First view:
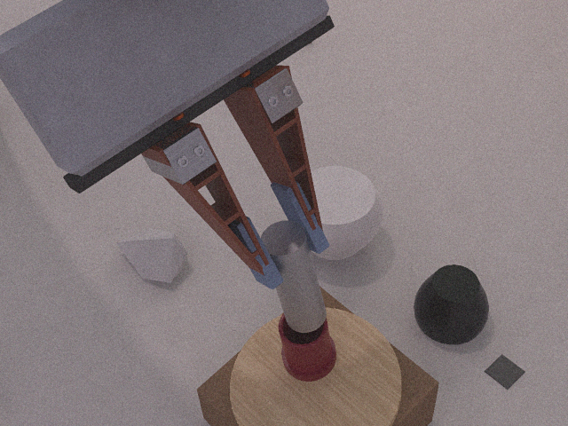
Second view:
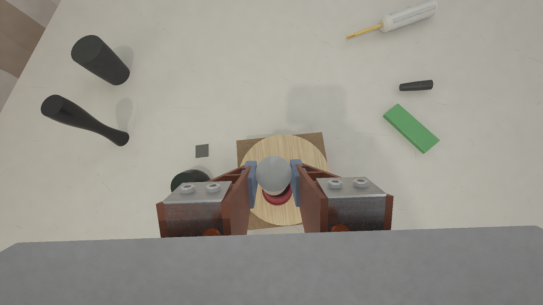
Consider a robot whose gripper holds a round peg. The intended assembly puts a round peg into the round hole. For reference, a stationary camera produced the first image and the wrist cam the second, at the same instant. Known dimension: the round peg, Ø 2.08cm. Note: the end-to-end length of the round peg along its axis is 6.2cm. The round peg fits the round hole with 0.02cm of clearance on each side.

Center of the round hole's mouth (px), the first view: (302, 325)
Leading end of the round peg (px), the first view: (306, 315)
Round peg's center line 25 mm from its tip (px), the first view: (297, 286)
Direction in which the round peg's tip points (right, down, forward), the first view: [0.19, 0.66, 0.72]
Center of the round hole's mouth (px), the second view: (277, 184)
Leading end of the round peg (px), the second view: (273, 182)
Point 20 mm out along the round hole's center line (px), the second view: (277, 179)
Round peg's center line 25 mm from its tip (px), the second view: (273, 179)
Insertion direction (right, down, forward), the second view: [0.01, 0.29, 0.96]
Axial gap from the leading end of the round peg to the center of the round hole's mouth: 6.5 mm
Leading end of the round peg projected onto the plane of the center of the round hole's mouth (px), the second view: (273, 183)
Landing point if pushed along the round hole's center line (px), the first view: (307, 321)

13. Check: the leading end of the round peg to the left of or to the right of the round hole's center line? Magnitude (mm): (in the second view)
3.0 mm left

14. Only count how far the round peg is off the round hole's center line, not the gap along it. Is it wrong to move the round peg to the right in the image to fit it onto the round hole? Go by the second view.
No

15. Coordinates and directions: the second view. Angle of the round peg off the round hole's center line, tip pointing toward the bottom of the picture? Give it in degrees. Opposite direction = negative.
-6

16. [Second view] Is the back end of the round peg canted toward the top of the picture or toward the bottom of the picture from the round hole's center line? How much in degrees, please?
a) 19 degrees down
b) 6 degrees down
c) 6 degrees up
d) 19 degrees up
b

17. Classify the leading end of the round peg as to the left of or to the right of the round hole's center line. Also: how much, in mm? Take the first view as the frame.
2.7 mm right

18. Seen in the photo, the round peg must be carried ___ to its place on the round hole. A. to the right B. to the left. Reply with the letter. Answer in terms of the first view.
B
